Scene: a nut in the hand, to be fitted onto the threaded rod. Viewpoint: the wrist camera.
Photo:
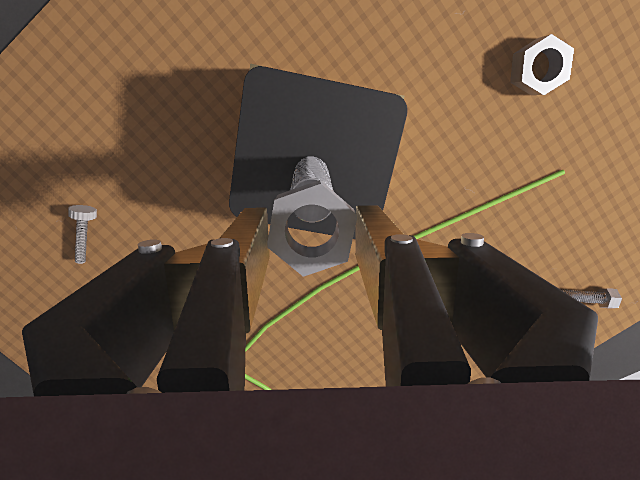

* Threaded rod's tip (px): (312, 200)
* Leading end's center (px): (311, 222)
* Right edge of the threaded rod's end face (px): (333, 200)
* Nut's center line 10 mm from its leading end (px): (311, 229)
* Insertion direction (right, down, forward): [-0.03, -0.33, 0.95]
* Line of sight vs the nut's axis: 11°
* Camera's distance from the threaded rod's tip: 13.7 cm
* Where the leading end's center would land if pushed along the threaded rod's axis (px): (311, 221)

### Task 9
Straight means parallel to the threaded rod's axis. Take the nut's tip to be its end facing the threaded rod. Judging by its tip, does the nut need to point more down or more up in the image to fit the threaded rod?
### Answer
up

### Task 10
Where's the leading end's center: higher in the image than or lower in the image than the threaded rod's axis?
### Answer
Lower

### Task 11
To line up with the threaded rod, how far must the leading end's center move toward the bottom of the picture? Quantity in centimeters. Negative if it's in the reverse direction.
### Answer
-0.73
